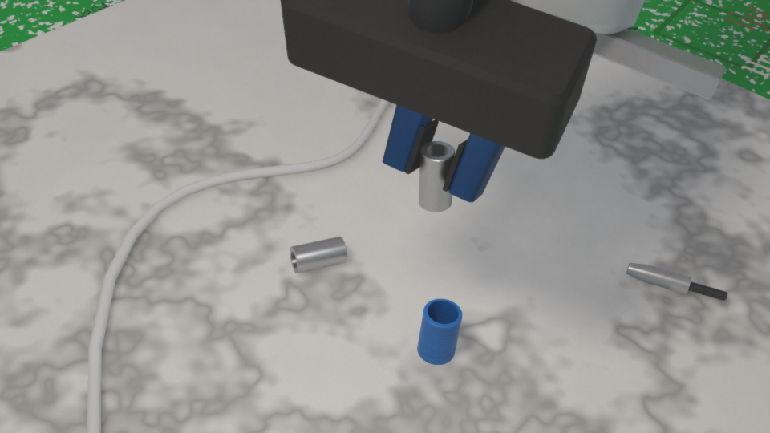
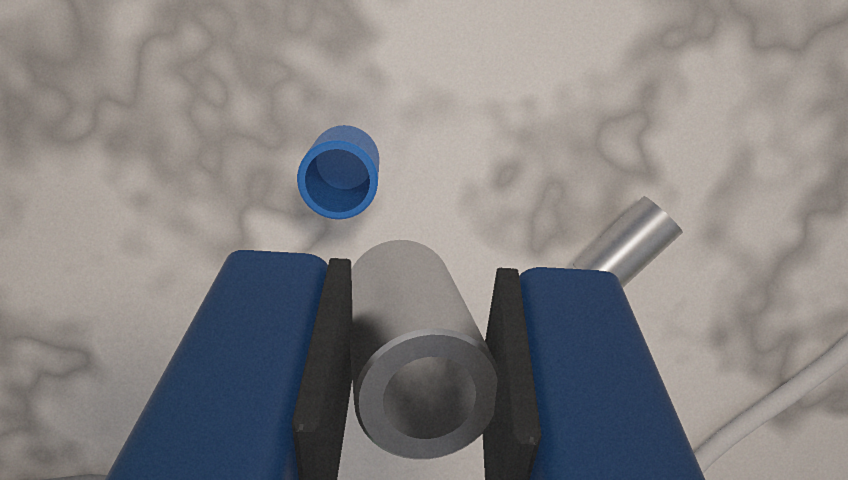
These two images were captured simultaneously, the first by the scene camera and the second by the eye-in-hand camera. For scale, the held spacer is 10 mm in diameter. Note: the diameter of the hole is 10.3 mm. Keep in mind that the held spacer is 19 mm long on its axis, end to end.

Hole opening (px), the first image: [443, 312]
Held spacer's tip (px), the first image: [435, 201]
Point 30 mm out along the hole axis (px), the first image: [455, 246]
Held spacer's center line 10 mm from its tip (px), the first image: [436, 175]
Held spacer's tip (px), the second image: [399, 289]
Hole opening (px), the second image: [337, 181]
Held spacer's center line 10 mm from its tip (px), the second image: [412, 337]
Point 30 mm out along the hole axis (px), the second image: [317, 237]
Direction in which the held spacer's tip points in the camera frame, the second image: [-0.15, -0.31, 0.94]
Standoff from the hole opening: 0.0432 m
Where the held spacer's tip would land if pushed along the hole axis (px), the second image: [394, 188]
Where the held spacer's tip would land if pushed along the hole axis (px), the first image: [419, 299]

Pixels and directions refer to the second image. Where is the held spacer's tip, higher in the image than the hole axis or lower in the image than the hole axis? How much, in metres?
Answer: 0.0012 m lower

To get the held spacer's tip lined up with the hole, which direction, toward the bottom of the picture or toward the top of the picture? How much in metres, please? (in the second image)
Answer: 0.0012 m up
